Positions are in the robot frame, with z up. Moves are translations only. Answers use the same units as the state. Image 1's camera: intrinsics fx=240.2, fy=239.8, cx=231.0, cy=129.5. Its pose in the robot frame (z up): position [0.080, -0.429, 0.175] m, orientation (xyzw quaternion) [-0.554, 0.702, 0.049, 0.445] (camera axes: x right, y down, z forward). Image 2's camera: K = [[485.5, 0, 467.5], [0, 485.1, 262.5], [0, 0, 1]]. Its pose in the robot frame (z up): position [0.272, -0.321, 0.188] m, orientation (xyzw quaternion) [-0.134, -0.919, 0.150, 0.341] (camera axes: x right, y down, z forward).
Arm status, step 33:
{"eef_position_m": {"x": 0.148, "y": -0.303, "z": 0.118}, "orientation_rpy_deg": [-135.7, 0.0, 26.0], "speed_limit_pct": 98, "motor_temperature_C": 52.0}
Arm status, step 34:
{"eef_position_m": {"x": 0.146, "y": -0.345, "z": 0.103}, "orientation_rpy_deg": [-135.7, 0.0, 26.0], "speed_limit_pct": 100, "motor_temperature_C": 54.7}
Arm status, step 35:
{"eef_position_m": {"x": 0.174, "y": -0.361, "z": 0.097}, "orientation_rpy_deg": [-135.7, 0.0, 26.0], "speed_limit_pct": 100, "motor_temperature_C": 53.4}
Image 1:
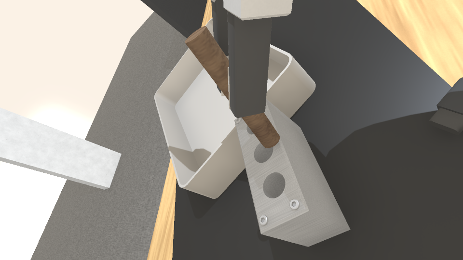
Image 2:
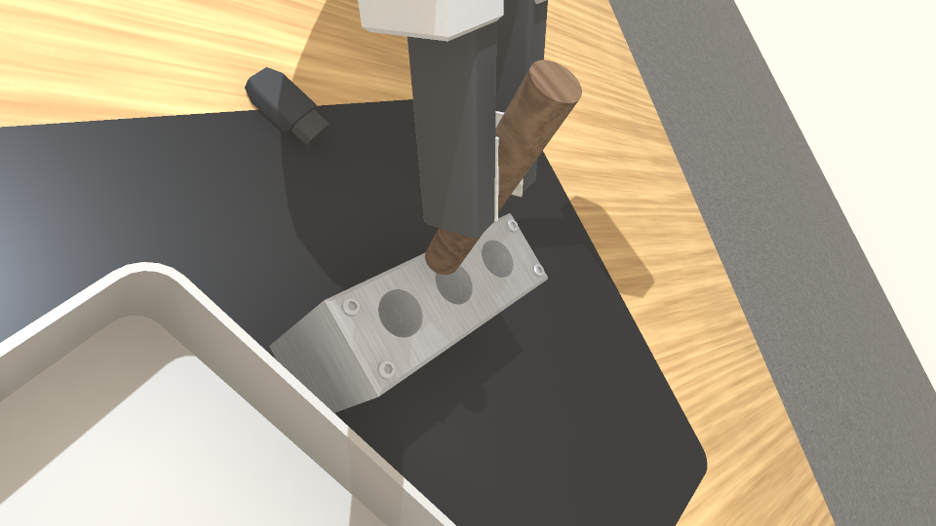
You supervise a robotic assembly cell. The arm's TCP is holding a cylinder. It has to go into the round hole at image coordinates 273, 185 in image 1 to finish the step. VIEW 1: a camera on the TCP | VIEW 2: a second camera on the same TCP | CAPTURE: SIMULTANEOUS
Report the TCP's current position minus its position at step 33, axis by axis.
{"x": 0.026, "y": -0.058, "z": -0.021}
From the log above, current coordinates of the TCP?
{"x": 0.174, "y": -0.361, "z": 0.097}
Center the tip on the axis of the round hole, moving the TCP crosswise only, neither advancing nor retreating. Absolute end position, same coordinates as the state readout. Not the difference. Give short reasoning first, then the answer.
Now at {"x": 0.174, "y": -0.361, "z": 0.097}
Move by {"x": -0.029, "y": 0.003, "z": 0.000}
x: 0.174 - 0.029 = 0.145
y: -0.361 + 0.003 = -0.358
z: 0.097 + 0.000 = 0.097
=> {"x": 0.145, "y": -0.358, "z": 0.097}
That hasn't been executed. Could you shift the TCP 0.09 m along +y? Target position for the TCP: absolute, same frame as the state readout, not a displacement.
{"x": 0.174, "y": -0.271, "z": 0.097}
